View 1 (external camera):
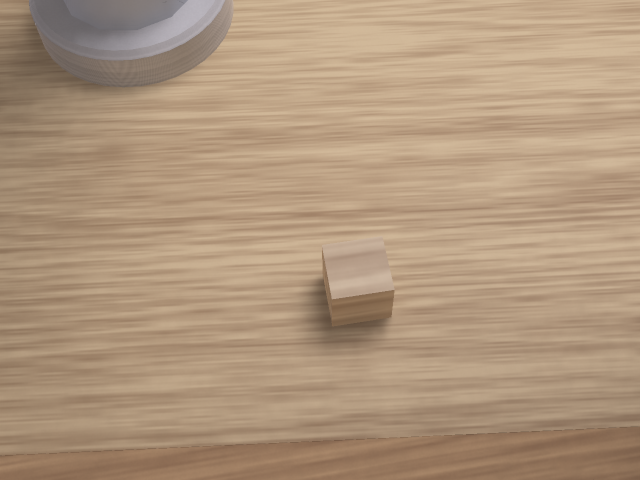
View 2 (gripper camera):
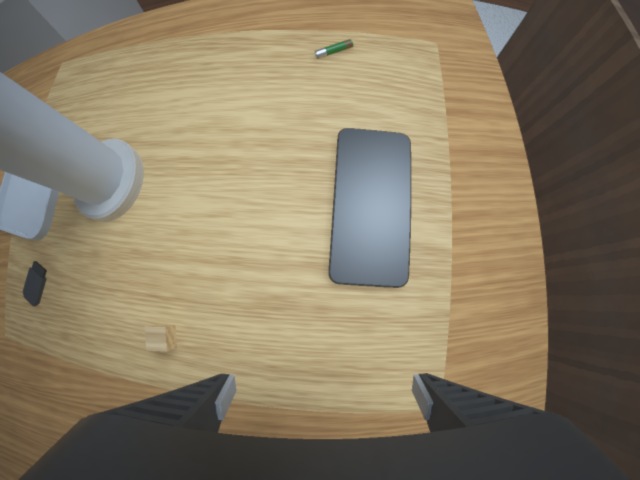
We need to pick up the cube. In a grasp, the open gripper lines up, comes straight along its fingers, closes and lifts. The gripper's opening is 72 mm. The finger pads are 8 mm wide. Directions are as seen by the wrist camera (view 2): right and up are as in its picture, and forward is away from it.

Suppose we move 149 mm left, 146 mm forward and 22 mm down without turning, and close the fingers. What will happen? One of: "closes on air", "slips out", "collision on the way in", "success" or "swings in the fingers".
success
